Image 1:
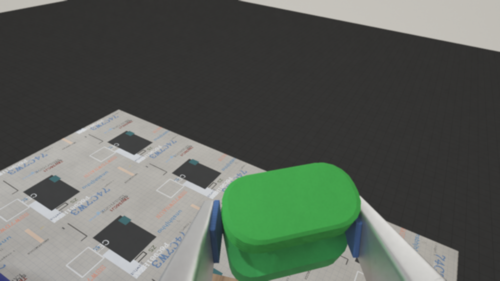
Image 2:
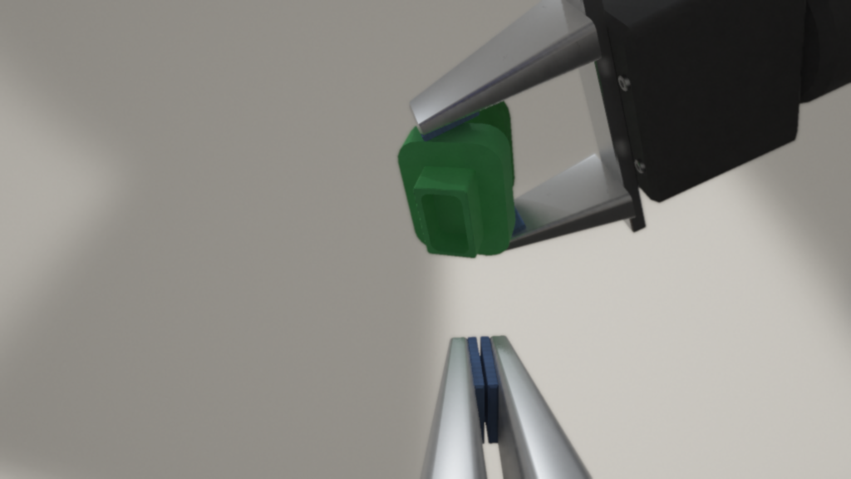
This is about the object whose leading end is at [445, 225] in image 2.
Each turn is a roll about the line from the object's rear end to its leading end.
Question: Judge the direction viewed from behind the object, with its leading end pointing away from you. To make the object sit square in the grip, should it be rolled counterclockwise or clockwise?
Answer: clockwise
